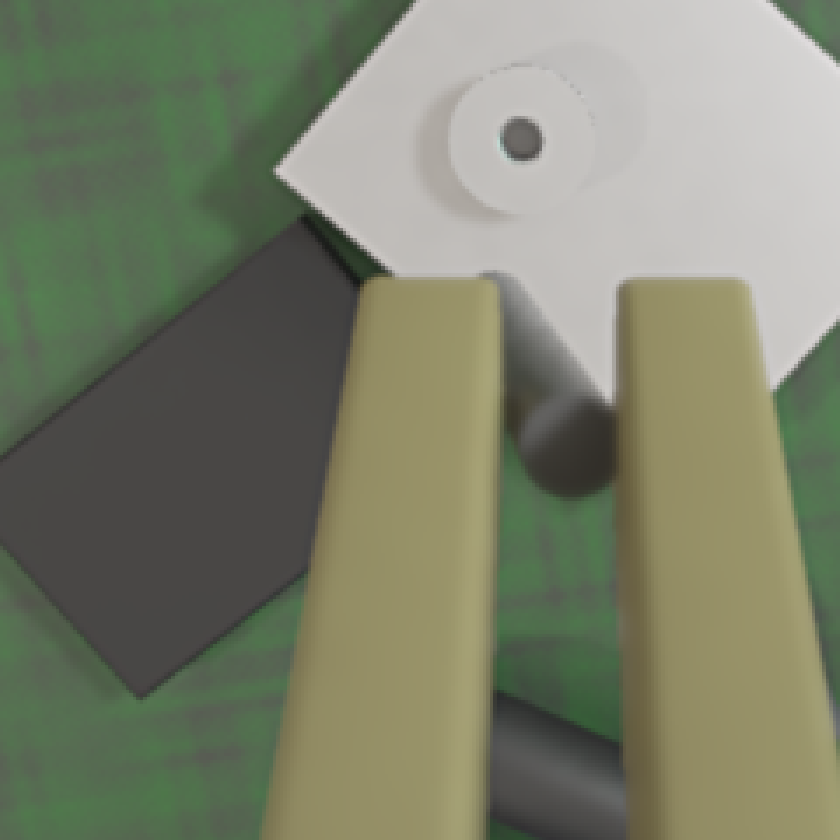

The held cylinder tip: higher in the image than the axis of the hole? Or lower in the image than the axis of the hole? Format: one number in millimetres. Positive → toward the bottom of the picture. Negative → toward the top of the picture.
+5
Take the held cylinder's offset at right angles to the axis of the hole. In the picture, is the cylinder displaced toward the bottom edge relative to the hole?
Yes
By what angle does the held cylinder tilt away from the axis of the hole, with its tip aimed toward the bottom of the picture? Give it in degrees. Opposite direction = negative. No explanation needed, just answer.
0
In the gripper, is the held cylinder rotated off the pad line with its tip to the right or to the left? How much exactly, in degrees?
8 degrees left
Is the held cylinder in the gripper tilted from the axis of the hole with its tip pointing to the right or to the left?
left
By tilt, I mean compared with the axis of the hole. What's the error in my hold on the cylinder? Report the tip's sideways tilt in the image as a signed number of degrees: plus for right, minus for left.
-8°
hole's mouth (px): (522, 140)
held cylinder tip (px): (494, 305)
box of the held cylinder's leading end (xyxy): [458, 270, 529, 340]
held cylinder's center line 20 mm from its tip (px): (531, 370)
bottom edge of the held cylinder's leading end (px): (494, 340)
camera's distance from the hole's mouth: 17.9 cm
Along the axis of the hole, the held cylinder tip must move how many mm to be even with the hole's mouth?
Hard to tell from nearly end-on: roughly 64 to 83 mm. A side view would help.
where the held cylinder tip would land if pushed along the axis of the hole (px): (521, 184)
